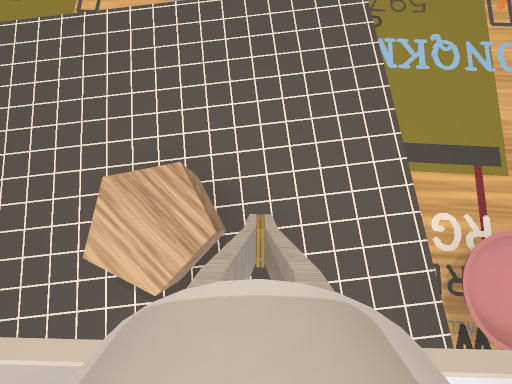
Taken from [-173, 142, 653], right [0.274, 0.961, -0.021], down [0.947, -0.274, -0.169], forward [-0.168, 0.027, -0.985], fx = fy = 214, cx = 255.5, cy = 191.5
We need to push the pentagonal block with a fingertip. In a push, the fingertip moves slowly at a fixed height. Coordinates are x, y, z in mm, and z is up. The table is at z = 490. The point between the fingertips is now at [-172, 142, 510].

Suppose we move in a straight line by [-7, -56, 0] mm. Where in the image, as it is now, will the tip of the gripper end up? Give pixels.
[175, 243]

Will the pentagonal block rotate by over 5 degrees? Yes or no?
Yes
